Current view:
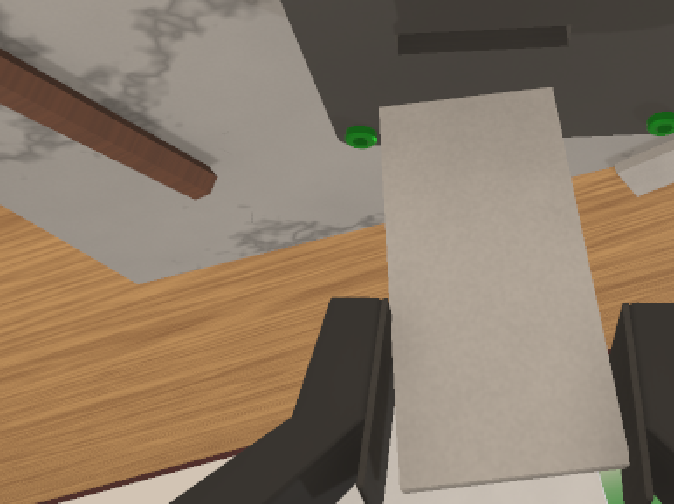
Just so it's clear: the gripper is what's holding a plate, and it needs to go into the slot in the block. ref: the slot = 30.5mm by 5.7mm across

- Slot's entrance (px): (482, 40)
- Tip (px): (465, 102)
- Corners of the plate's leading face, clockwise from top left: (378, 106), (551, 86), (550, 99), (382, 119)
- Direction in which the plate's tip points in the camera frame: [-0.10, -0.86, 0.50]
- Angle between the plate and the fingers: 14.6 deg
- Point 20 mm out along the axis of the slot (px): (486, 139)
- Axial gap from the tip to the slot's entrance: 13 mm
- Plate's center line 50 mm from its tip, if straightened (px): (474, 419)

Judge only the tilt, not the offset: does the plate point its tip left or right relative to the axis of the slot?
Left

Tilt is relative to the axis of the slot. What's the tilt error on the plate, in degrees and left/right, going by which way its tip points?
4.9° left

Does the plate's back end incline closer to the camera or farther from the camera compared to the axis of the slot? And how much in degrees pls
Closer, 1.4 deg

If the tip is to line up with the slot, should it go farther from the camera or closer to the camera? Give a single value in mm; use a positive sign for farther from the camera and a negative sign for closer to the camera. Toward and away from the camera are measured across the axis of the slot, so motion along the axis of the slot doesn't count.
0
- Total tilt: 5.1 deg
